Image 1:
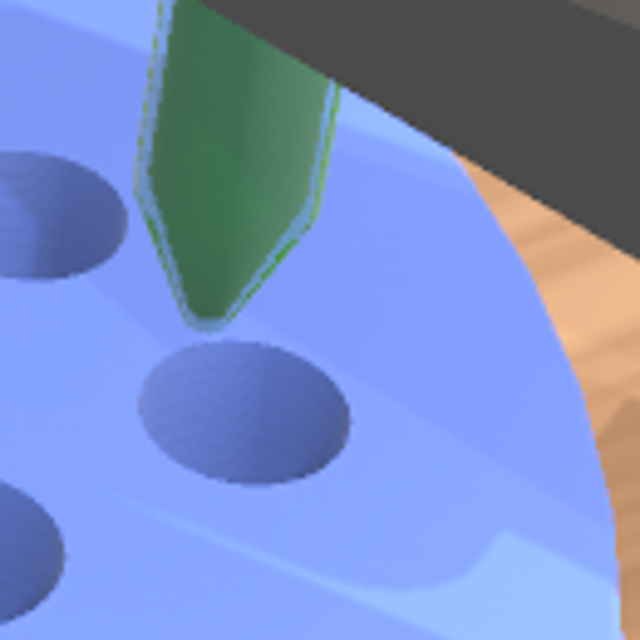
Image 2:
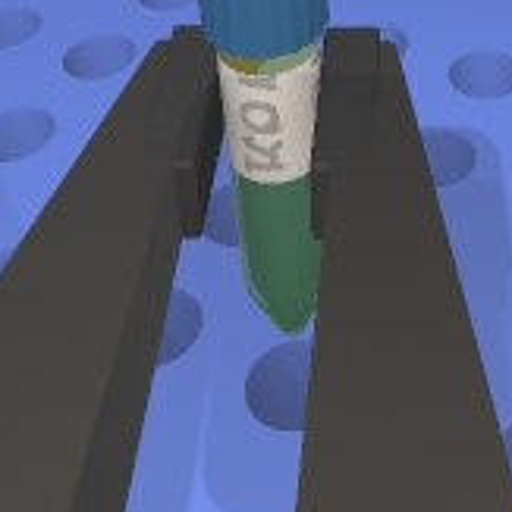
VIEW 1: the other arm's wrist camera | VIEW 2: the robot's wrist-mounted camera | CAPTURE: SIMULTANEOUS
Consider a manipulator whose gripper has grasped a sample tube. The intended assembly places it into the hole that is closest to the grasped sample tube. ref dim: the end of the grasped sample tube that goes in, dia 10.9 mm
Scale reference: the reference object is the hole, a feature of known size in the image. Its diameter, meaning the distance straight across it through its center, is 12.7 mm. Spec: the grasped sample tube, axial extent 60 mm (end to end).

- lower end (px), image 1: (205, 318)
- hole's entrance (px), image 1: (244, 411)
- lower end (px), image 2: (293, 328)
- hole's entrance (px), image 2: (296, 384)
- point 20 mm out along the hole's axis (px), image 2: (282, 267)
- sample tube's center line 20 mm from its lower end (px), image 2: (282, 209)
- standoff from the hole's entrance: 6.0 mm
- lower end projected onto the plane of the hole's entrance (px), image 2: (296, 361)
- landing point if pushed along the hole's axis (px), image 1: (194, 393)
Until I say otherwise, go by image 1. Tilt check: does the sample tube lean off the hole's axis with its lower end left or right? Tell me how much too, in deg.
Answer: 0.9° left
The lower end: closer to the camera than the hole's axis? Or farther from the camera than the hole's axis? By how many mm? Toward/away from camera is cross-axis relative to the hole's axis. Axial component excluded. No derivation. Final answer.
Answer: 0.9 mm farther
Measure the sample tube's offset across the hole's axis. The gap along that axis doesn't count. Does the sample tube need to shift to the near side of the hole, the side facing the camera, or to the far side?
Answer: near
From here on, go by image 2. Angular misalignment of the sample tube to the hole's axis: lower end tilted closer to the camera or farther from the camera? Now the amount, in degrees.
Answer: 0.8° farther
